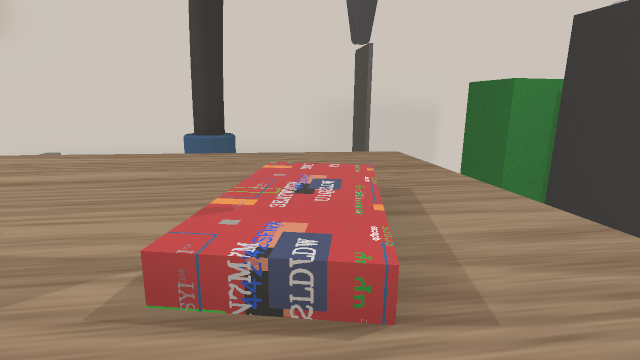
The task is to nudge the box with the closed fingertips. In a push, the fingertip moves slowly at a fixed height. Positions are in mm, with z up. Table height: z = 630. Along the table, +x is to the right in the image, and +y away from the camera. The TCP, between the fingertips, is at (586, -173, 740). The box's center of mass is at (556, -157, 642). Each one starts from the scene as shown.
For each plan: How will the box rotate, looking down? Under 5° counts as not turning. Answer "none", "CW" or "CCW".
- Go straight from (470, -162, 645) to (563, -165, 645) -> CCW
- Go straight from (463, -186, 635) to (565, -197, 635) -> CCW
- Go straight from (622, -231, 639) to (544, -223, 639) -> CW
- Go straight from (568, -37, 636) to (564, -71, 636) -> none
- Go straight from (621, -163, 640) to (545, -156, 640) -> none
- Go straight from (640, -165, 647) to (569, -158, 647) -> none
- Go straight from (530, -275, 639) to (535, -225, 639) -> none
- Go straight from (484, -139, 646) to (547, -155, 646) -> none
